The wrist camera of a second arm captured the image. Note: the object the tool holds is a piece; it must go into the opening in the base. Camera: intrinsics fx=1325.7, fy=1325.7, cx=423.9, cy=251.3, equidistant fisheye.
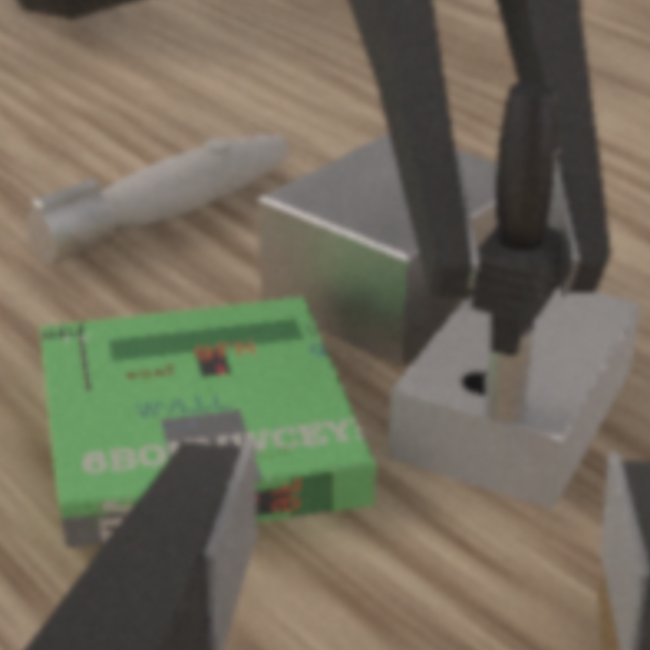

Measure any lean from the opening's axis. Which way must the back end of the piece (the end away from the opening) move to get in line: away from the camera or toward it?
Toward it

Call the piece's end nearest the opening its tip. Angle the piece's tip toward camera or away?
away

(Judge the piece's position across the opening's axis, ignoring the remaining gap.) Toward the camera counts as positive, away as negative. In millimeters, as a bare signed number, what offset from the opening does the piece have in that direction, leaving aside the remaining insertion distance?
9.6

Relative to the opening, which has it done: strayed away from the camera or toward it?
toward

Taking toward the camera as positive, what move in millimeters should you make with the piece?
-9.6 mm

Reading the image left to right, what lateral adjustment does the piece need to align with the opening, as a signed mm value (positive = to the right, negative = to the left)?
-4.9 mm

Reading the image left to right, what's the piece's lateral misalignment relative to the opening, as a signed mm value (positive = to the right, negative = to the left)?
+4.9 mm

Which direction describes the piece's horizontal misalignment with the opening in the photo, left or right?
Right
